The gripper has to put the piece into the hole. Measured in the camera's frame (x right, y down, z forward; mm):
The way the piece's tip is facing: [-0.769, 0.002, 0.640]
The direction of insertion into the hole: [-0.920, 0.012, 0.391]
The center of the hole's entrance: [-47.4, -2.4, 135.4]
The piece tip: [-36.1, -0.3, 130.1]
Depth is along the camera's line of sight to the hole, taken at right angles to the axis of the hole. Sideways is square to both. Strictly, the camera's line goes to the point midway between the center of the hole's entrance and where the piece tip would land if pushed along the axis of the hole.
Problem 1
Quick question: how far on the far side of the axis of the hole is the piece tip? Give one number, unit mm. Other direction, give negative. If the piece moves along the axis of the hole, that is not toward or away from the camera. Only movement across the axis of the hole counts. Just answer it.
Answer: 0

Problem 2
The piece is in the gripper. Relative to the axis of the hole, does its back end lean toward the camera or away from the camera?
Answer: Toward

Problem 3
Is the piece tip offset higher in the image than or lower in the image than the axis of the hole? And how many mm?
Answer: Lower, 2 mm
